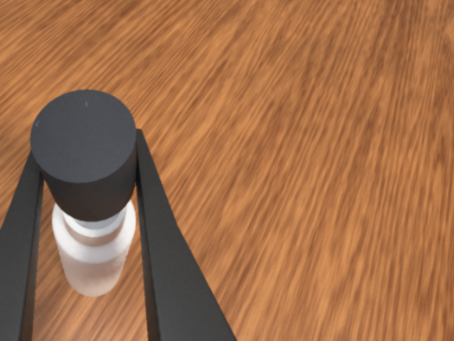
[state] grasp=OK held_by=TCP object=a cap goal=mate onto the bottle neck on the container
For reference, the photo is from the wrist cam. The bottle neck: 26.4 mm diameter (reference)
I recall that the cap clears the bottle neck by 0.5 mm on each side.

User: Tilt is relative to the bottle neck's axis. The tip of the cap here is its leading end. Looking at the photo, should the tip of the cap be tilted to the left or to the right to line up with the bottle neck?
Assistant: To the left.
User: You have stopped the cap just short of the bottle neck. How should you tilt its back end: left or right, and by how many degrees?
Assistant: Right, 6°
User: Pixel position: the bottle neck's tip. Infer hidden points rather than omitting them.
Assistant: [94, 201]
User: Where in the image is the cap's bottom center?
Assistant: [92, 177]
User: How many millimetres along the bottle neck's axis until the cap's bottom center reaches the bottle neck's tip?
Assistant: 18.8 mm
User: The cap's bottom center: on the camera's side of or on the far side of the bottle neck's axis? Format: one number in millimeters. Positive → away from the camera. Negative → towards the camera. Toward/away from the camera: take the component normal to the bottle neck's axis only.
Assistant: 1.4
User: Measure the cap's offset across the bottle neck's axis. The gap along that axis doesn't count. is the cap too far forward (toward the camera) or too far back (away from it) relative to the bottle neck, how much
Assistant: too far back, 1.4 mm
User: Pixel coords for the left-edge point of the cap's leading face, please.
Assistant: [50, 178]
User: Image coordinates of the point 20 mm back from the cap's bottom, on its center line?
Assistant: [86, 150]
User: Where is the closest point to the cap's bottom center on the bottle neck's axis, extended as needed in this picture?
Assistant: [94, 181]
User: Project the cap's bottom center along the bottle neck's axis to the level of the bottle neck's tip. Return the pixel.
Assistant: [92, 197]
